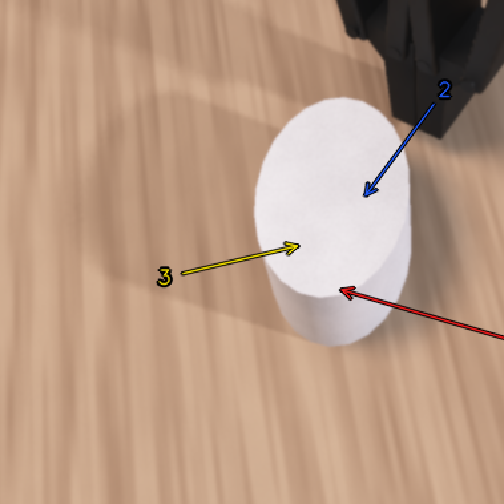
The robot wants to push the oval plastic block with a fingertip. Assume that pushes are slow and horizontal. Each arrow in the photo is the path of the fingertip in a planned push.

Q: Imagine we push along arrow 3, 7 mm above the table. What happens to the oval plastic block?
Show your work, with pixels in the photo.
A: The push goes from (182, 273) to (297, 246).
In the photo, it goes mostly right.
The center of mass is at (337, 220). Projected to the push's height, it's at (339, 235).
The push's line passes through the center of mass.
Pushing right, through the center of mass, slides it with almost no turn.
Answer: It slides along with almost no turn.
